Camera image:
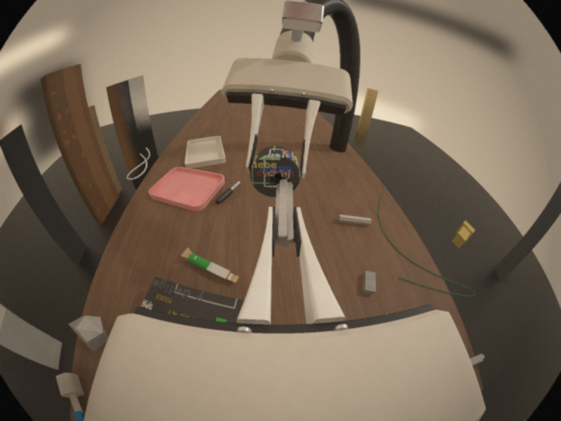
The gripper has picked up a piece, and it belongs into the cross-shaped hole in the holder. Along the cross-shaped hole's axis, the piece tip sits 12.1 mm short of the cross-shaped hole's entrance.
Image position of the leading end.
[284, 185]
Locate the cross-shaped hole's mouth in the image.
[277, 179]
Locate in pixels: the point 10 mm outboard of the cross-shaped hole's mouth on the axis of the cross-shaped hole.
[277, 186]
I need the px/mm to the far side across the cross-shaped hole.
1.0
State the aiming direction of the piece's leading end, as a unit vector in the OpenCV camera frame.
[0.02, -0.70, 0.71]
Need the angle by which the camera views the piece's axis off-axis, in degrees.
36.6°
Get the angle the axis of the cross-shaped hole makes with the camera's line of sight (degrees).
31.8°
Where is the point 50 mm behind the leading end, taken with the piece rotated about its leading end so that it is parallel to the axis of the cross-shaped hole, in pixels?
[285, 228]
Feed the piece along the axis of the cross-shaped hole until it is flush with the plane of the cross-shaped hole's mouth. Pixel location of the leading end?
[284, 177]
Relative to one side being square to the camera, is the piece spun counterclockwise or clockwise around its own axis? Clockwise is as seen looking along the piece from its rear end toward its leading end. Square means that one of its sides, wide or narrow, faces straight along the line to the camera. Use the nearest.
counterclockwise
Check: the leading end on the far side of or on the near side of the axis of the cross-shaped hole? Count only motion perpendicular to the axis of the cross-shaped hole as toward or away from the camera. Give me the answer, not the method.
near side
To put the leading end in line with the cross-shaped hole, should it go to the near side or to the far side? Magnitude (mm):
far side, 2.3 mm
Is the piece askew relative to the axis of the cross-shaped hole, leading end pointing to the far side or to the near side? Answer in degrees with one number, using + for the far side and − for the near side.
-3.4
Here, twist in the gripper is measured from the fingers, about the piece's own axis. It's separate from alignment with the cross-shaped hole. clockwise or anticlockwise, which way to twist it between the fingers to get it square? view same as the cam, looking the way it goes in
clockwise
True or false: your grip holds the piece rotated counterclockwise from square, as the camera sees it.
True
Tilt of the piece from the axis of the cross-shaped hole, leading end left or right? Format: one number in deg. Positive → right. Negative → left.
+0.8
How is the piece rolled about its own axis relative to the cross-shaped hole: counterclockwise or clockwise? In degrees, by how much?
counterclockwise, 13.1°
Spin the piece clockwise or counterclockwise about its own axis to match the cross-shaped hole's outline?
clockwise
